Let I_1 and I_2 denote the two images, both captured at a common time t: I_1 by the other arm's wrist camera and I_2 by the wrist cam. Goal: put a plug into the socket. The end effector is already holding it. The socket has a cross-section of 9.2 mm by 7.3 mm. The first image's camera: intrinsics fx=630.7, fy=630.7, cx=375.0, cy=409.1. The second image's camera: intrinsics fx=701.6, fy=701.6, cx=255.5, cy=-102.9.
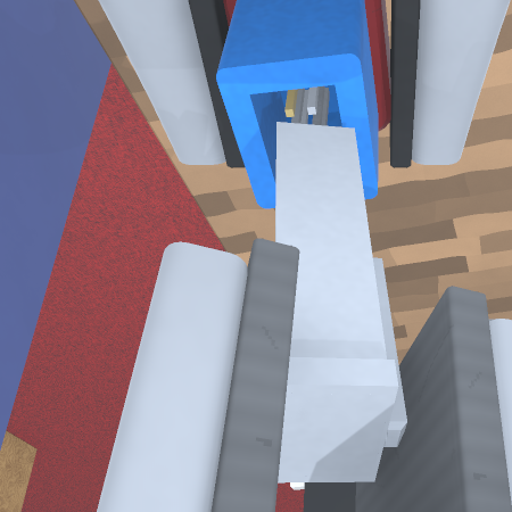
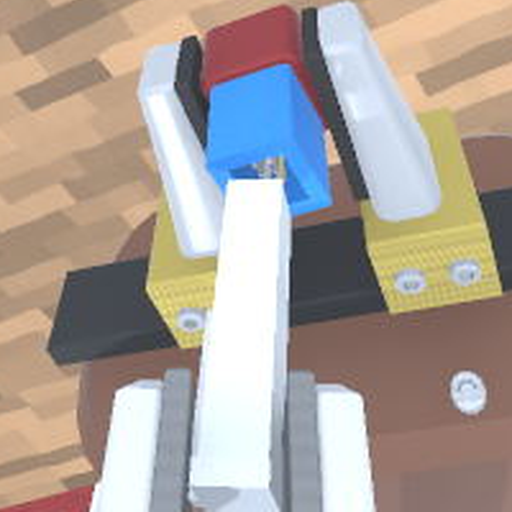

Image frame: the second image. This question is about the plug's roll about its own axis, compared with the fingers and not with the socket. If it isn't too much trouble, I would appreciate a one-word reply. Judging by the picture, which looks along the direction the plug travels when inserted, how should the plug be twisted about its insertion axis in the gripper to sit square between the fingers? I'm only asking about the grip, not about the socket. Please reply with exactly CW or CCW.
CW
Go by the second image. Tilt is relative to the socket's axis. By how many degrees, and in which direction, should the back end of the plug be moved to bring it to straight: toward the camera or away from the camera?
5°, toward the camera
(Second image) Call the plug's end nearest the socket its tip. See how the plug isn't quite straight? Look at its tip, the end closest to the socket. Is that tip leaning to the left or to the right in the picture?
Right
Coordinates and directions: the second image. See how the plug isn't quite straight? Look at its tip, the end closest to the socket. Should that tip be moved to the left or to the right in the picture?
Left
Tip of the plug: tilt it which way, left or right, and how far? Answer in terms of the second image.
4° to the left
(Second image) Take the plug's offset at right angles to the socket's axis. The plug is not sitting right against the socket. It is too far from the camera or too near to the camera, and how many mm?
Too near to the camera, by 0.9 mm.
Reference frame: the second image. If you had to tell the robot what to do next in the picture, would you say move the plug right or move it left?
I'd say move it right.
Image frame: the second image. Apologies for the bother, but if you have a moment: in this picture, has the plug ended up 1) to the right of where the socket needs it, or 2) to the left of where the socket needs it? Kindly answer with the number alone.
2
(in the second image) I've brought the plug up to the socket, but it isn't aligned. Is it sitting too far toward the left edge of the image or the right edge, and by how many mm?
The left edge, 1.2 mm
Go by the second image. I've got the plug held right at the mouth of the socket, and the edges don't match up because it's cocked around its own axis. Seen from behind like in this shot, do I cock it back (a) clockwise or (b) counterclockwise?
b
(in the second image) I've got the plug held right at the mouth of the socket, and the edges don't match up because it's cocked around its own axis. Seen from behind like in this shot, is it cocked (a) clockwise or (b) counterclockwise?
a
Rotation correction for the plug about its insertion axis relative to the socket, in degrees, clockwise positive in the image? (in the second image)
-15
